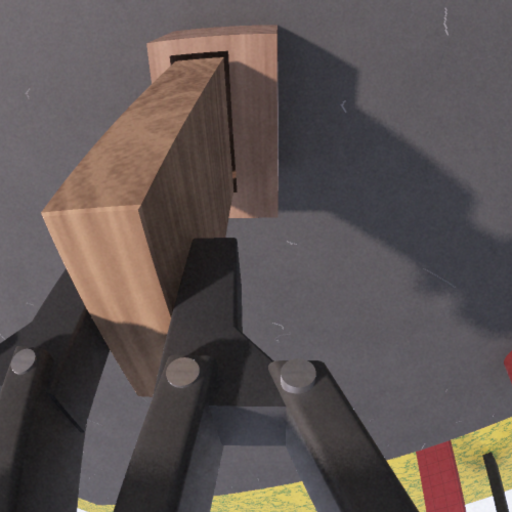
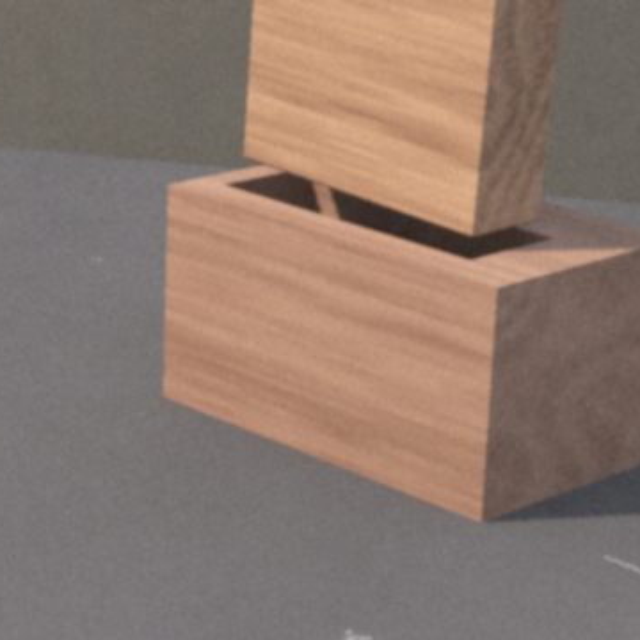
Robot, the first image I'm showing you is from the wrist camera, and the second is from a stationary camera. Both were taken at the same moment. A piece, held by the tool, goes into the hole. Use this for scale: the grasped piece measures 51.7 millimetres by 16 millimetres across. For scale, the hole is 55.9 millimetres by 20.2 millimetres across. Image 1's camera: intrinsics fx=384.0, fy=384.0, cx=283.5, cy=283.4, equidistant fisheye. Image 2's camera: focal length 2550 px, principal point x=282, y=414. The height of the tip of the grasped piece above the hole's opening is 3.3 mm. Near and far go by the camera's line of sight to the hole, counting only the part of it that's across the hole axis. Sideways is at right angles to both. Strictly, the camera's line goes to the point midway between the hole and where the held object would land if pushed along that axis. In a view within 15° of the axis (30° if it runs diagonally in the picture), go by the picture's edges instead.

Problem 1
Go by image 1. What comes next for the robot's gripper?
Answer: It's lined up and straight, so slide it straight in.
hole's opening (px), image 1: x=205, y=127
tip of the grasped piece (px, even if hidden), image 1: x=206, y=128
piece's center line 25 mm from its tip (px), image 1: x=193, y=160
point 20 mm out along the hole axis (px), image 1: x=194, y=149
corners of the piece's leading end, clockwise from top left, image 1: x=177, y=62, x=222, y=58, x=232, y=188, x=194, y=189
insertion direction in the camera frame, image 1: [-0.01, -0.69, 0.73]
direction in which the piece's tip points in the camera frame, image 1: [-0.01, -0.71, 0.70]
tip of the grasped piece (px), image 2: x=387, y=189
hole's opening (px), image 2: x=384, y=210
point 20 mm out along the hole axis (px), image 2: x=390, y=90
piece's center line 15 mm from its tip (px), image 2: x=394, y=100
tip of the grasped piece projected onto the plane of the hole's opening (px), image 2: x=386, y=208
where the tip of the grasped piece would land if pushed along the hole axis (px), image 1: x=207, y=125

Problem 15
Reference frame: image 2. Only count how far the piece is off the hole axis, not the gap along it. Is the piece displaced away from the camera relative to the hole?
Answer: Yes

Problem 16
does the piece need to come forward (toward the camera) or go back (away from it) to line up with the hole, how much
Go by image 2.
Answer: forward, 1.3 mm
